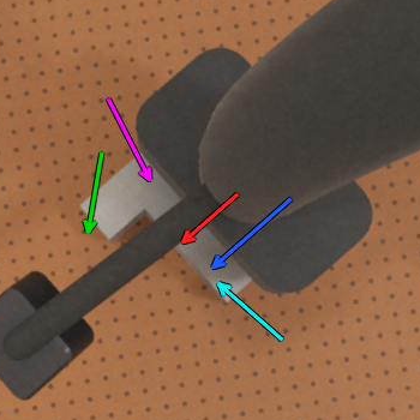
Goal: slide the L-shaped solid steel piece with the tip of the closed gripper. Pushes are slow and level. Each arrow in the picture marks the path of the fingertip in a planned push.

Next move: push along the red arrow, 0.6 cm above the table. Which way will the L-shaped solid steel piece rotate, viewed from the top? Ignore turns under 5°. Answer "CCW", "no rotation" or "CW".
CW
